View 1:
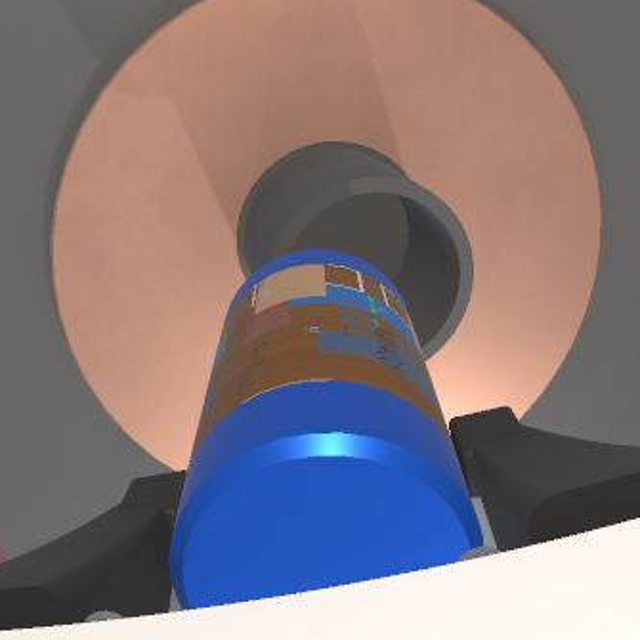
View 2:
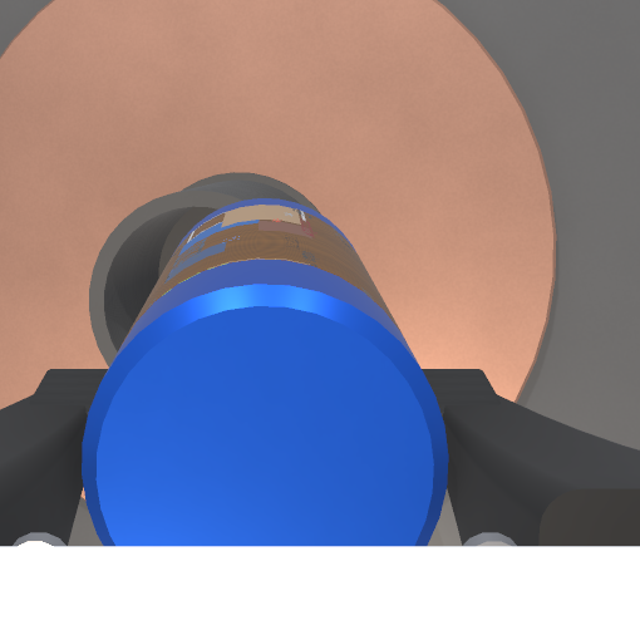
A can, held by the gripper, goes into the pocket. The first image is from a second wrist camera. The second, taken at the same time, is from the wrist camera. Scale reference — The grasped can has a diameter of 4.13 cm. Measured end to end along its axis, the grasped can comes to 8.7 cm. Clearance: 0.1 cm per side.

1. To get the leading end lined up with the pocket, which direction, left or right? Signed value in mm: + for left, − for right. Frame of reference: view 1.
-15.8

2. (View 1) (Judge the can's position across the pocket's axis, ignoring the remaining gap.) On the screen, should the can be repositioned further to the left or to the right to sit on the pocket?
It should be repositioned further to the right.

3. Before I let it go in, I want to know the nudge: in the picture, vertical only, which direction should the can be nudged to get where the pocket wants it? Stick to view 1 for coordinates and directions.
Up

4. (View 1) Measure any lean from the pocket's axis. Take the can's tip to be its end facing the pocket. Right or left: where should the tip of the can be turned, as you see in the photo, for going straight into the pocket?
left

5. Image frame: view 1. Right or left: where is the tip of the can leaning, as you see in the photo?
right
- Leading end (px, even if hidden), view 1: [317, 337]
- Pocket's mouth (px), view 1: [373, 283]
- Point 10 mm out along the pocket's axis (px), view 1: [384, 296]
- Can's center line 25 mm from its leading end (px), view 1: [319, 384]
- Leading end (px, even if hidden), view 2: [265, 298]
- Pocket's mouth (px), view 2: [198, 305]
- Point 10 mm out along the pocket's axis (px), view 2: [186, 314]
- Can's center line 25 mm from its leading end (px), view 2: [265, 329]
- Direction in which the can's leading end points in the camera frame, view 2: [0.00, -0.08, 1.00]
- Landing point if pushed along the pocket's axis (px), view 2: [275, 288]
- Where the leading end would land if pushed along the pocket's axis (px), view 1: [307, 319]

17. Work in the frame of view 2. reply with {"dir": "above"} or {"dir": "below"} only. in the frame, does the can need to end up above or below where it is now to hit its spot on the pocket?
{"dir": "below"}

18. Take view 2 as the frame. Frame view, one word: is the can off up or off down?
up
